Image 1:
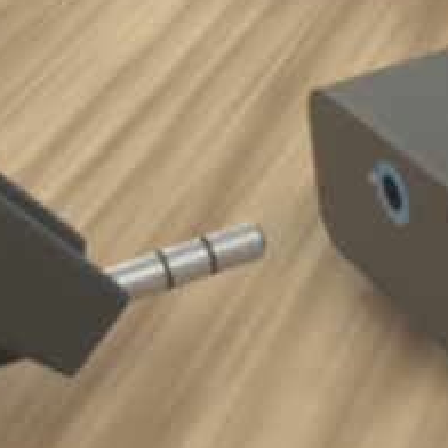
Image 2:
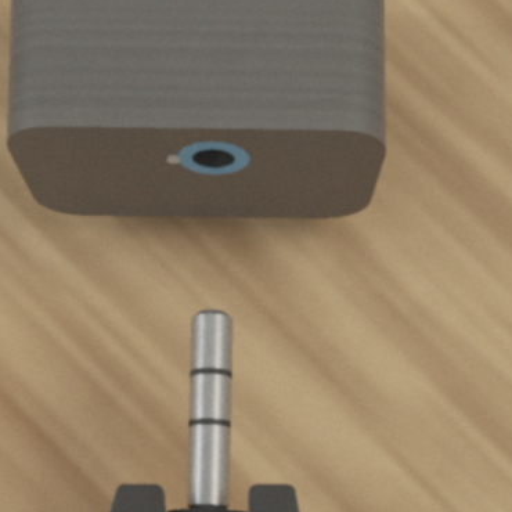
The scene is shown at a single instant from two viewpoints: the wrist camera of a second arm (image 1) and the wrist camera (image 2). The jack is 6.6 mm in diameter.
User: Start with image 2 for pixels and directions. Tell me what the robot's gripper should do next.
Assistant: It's lined up and straight, so guide it straight in.
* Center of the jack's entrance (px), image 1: (392, 192)
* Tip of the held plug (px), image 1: (260, 238)
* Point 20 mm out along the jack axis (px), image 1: (284, 229)
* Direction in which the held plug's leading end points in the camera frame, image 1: [0.91, -0.23, 0.35]
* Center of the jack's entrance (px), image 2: (213, 158)
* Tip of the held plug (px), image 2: (212, 313)
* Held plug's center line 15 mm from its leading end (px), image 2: (210, 411)
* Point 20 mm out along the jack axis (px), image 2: (212, 286)
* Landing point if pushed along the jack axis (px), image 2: (213, 158)
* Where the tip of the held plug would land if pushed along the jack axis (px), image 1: (392, 192)
